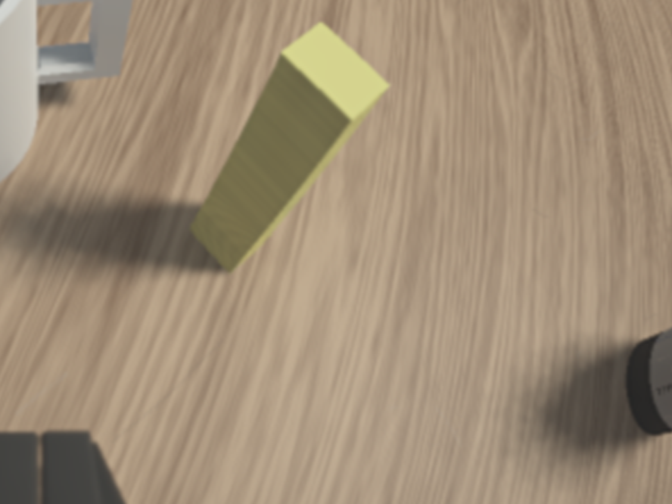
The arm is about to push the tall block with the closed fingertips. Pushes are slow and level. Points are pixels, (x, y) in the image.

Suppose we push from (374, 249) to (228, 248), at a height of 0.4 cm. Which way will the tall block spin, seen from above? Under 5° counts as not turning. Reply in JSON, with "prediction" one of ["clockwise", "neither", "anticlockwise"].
{"prediction": "clockwise"}
